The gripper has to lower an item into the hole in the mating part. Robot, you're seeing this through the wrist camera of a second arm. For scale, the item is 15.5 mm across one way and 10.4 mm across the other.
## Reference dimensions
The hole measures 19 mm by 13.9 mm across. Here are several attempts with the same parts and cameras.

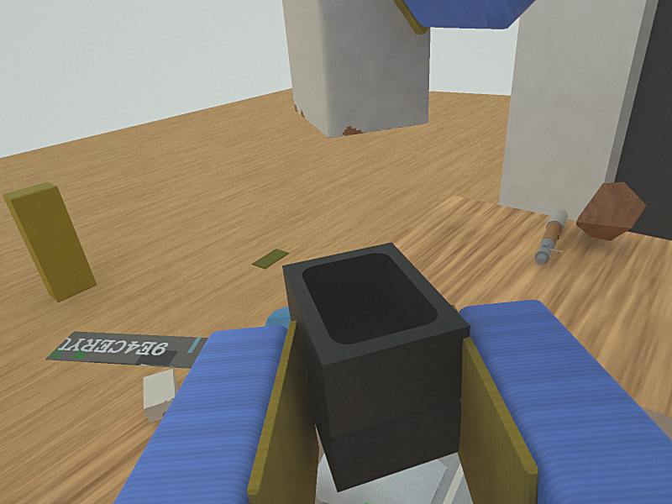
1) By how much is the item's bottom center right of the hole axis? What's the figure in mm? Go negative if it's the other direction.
0.0
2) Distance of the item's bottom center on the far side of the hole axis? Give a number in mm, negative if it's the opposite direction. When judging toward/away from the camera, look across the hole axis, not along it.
0.0
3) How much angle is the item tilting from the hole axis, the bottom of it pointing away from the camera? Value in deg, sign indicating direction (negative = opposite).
0.0
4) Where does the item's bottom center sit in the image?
(354, 115)
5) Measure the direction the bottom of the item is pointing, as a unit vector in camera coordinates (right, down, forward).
[0.07, 0.87, 0.49]

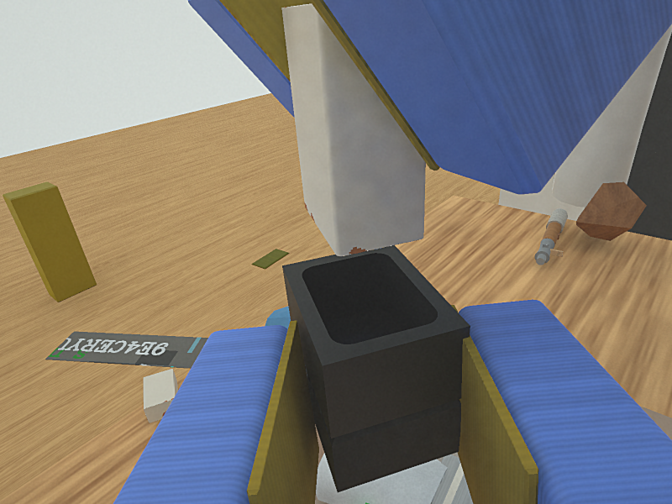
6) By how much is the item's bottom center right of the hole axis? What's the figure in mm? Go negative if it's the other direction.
-0.1
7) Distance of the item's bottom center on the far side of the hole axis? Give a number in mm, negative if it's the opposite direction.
-0.1
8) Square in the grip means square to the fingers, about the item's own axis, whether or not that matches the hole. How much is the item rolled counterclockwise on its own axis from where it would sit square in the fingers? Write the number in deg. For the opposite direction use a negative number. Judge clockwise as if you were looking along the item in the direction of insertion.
-14.5
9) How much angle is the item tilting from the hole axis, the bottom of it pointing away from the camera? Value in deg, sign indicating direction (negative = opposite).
0.0
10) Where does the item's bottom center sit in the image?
(358, 220)
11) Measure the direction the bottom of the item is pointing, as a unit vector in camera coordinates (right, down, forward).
[0.07, 0.87, 0.49]

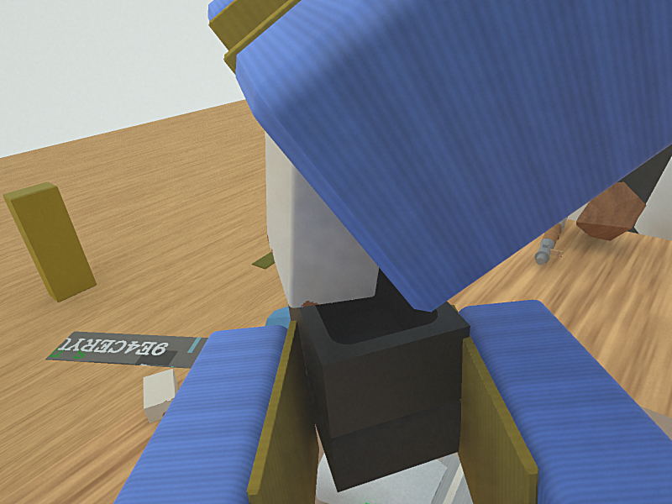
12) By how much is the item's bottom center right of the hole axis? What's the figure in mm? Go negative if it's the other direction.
-5.9
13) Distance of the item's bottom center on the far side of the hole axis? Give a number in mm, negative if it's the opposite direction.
-0.9
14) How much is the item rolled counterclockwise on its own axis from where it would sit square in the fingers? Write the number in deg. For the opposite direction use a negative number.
0.0
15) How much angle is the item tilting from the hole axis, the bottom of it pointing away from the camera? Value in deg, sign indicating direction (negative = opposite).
5.6
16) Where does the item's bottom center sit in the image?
(316, 263)
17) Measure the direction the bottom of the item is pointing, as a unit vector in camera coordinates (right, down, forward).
[-0.07, 0.82, 0.56]
